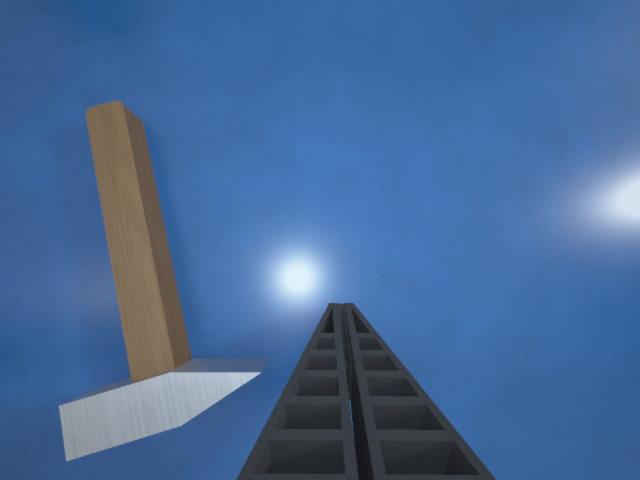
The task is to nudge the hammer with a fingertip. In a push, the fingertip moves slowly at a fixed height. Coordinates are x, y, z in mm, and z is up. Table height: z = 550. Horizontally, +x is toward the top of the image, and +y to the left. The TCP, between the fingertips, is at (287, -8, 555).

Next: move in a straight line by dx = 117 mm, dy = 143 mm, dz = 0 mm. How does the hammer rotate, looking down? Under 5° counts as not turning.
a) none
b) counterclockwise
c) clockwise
b

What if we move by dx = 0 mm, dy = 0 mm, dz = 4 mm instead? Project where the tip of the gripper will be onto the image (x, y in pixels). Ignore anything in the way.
(341, 318)

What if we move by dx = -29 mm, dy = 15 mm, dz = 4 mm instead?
(312, 377)

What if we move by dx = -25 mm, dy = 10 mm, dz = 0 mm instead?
(322, 367)
